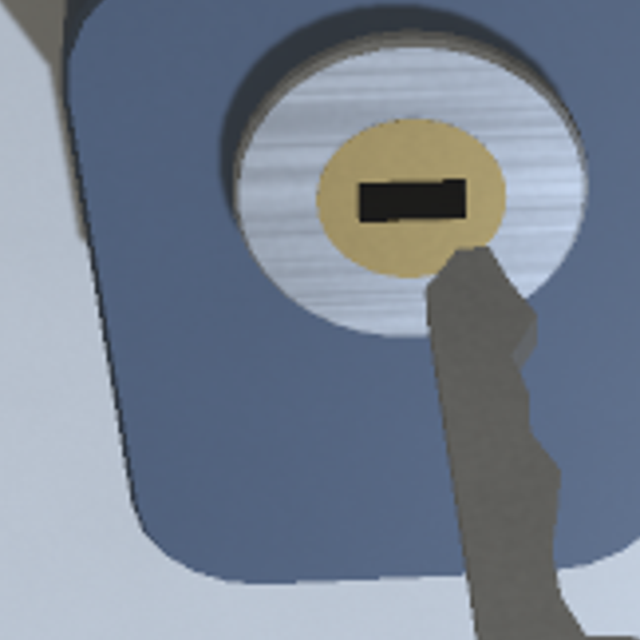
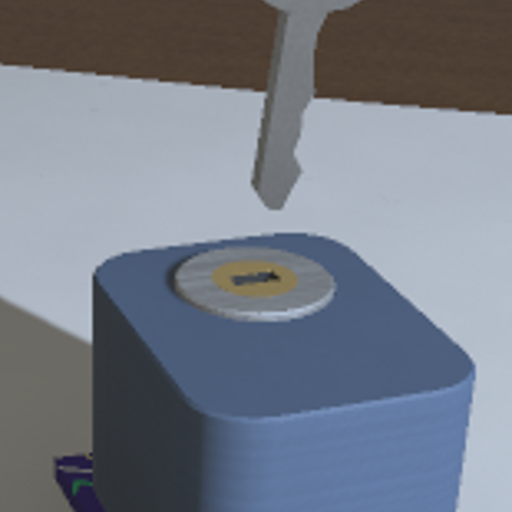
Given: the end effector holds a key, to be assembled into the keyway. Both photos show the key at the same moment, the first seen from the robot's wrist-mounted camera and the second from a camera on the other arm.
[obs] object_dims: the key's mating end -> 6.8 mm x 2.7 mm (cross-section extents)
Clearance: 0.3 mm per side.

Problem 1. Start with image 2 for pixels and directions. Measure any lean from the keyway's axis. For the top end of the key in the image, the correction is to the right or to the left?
left
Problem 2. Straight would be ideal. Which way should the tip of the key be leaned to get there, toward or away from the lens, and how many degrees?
Toward the lens, 5°
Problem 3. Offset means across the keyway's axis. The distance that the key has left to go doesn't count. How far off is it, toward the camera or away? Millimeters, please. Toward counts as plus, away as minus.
-3.9 mm
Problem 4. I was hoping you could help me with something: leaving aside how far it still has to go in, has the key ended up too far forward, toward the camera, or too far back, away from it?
back
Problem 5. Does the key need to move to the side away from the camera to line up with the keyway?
No
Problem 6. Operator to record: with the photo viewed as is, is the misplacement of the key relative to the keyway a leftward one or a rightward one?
Rightward
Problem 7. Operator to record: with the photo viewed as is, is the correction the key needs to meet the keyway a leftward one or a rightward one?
Leftward
